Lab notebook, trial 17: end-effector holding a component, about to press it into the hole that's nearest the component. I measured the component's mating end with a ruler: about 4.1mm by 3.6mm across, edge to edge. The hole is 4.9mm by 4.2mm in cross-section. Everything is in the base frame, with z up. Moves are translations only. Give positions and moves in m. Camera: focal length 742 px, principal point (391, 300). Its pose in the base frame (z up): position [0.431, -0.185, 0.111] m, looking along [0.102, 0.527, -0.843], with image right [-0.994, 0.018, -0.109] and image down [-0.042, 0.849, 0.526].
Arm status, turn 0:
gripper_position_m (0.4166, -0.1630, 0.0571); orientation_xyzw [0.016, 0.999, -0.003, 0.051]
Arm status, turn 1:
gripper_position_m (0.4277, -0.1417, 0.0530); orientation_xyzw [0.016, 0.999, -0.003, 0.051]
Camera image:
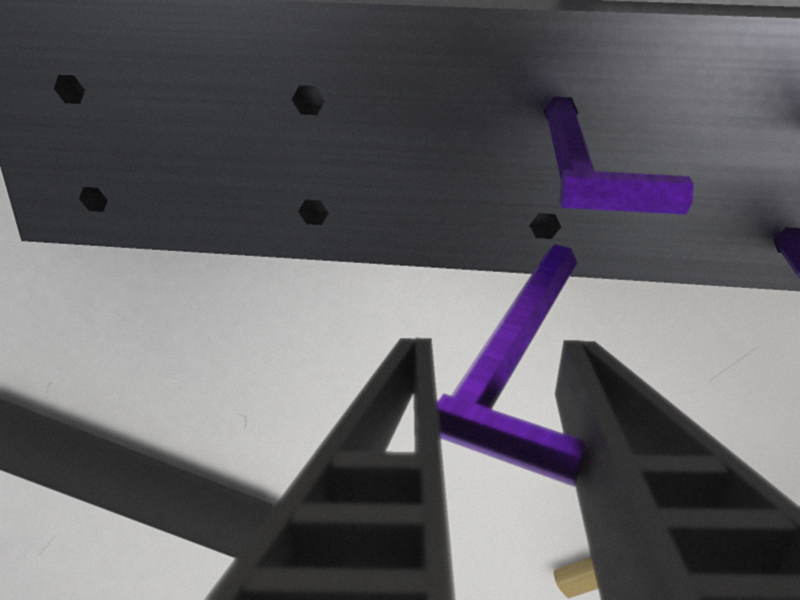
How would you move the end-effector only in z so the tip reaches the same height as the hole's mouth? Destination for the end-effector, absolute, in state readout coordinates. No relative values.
(0.4277, -0.1417, 0.0309)
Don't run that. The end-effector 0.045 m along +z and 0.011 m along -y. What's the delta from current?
(0.0000, -0.0110, 0.0450)
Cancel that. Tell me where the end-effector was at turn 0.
(0.4166, -0.1630, 0.0571)
